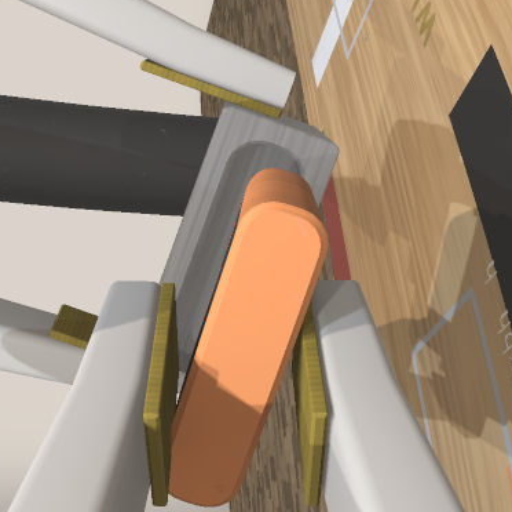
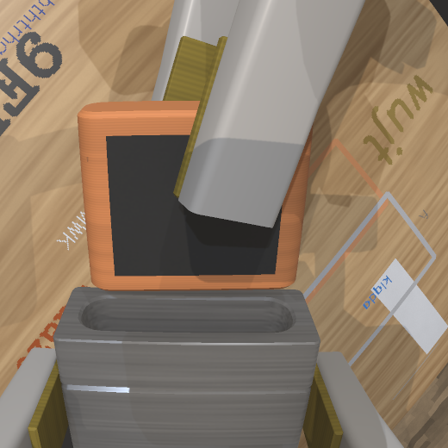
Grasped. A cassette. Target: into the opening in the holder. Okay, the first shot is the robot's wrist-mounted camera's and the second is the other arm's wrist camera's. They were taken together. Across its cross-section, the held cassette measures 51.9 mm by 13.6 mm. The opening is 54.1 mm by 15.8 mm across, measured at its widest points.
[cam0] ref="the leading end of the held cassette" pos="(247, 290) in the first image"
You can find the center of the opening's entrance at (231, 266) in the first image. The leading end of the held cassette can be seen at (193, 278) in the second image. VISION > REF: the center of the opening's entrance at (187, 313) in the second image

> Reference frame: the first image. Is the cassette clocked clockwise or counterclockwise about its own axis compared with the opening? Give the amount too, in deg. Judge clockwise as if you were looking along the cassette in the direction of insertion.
2.4° counterclockwise
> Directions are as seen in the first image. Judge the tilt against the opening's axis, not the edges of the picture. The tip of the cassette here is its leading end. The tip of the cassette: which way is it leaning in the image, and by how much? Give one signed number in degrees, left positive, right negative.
-2.7°
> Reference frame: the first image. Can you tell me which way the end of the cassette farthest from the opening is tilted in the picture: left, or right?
Left
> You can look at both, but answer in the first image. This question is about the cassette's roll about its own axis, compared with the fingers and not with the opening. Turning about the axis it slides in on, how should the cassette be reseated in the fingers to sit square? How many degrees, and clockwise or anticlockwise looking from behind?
18.0 degrees anticlockwise
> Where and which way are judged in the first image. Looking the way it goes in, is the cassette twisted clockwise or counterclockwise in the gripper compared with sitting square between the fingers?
It's twisted clockwise in the gripper.
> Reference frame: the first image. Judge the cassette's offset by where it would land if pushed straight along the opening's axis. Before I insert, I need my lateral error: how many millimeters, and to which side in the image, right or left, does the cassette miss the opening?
3.4 mm, right
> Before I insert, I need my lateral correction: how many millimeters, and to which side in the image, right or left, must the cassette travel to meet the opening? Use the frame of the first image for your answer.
3.4 mm, left
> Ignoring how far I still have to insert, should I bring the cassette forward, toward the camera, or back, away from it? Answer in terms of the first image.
I should bring it forward.
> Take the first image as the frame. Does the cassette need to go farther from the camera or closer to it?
Closer to the camera, by 3.0 mm.
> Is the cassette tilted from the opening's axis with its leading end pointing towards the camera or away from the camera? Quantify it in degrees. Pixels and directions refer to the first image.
1.2° away
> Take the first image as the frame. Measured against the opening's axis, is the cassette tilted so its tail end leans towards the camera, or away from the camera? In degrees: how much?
1.2° towards
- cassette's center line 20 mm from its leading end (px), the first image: (244, 320)
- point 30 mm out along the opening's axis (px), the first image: (230, 311)
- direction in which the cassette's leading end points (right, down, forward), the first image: [0.05, -0.05, 1.00]
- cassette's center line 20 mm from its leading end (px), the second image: (195, 205)
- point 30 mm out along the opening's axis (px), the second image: (188, 201)
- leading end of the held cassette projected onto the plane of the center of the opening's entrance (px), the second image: (193, 304)
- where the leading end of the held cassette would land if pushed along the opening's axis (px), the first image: (247, 280)
